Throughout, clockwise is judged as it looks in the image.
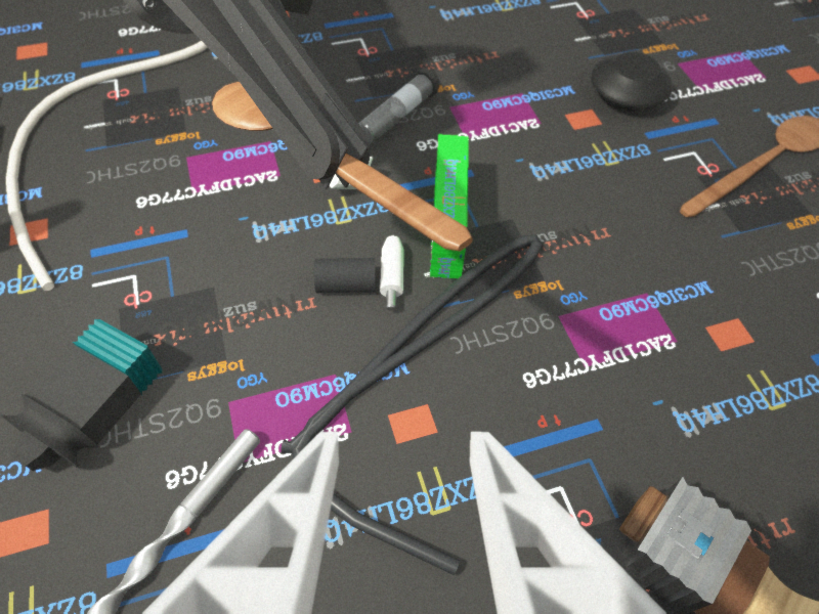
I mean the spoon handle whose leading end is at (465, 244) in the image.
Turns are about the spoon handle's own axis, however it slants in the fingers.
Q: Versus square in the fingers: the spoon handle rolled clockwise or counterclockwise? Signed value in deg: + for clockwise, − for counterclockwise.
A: -28
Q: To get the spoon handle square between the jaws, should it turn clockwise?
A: yes
